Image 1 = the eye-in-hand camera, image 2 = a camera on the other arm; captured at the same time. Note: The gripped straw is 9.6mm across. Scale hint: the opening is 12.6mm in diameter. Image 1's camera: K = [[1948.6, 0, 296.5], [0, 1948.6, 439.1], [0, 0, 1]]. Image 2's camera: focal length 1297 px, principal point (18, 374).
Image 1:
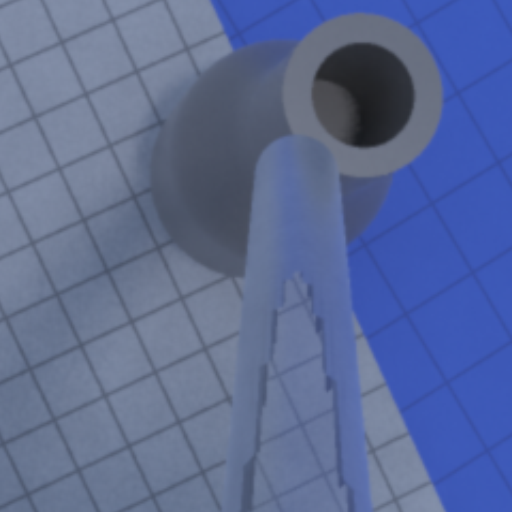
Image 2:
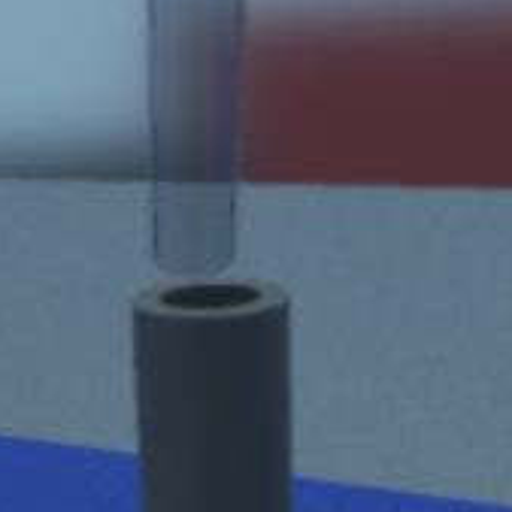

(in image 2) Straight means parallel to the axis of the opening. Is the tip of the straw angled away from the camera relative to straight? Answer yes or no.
yes

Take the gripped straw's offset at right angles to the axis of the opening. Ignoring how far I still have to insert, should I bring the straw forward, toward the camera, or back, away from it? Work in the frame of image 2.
I should bring it back.

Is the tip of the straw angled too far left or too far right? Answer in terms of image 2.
Too far left

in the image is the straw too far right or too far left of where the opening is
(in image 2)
too far left
